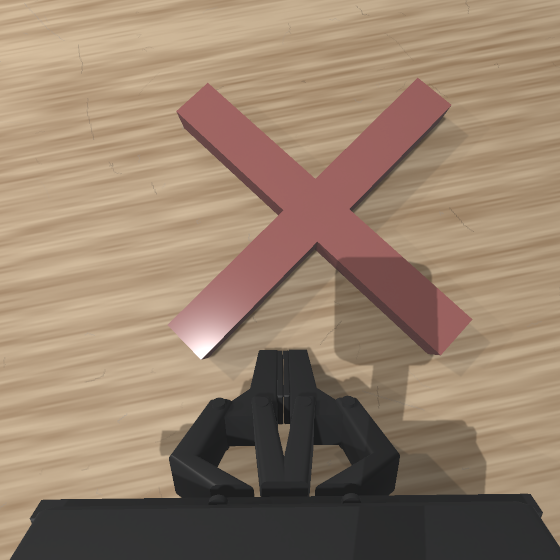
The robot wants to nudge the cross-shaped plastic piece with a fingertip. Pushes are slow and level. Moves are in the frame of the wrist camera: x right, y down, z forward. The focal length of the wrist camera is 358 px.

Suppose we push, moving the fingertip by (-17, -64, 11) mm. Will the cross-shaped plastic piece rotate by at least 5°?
Yes.

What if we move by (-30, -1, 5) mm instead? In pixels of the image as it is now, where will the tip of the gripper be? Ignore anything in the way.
(216, 358)
